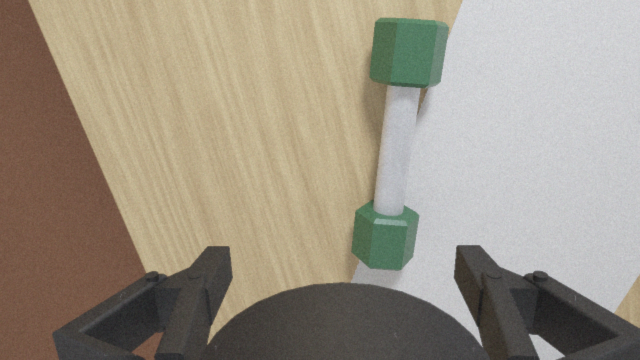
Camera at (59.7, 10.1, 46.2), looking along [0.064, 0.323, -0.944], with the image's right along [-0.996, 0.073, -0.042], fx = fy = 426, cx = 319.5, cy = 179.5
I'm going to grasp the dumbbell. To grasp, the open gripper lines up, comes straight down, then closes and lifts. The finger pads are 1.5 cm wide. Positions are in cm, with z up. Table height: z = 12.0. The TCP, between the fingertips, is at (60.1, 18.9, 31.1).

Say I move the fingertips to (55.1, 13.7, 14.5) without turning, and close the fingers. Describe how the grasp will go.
It slips out of the fingers as they lift.

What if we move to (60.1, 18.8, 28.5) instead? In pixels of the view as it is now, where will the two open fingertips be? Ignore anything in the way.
(244, 233) and (440, 232)

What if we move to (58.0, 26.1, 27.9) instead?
(303, 351) and (476, 353)

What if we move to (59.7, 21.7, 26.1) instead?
(268, 261) and (437, 260)
